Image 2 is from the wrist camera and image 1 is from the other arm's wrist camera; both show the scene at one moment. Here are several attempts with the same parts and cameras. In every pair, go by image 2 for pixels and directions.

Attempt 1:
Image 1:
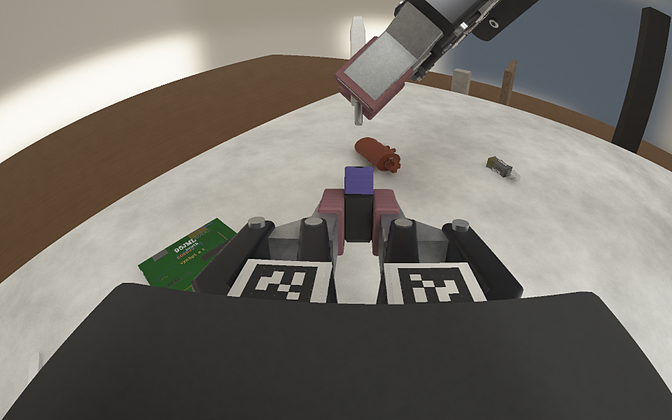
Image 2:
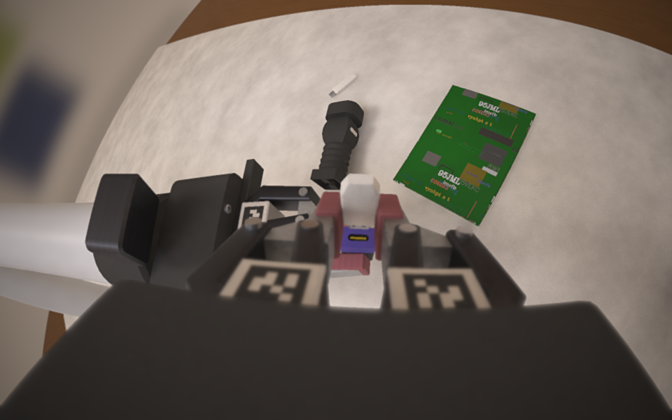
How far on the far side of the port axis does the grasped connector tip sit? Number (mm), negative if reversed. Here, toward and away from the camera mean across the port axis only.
0
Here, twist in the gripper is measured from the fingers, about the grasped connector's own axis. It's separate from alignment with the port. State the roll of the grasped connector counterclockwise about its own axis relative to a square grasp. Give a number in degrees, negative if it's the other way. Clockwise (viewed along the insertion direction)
0

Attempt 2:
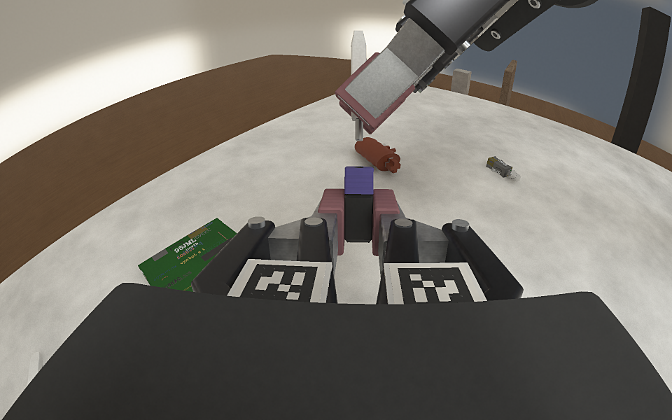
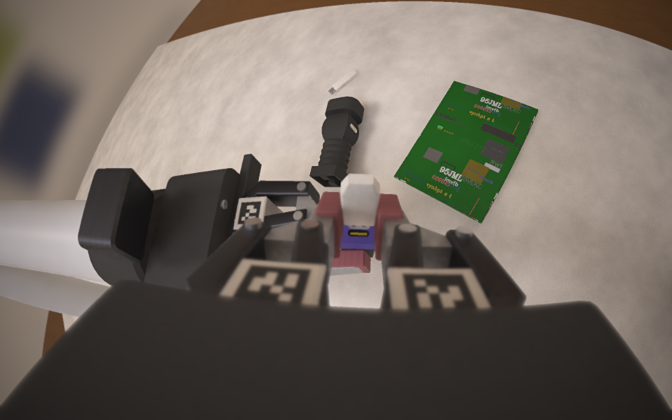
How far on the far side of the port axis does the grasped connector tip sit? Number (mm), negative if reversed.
0
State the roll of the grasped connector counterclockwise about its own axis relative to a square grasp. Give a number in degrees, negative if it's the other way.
0
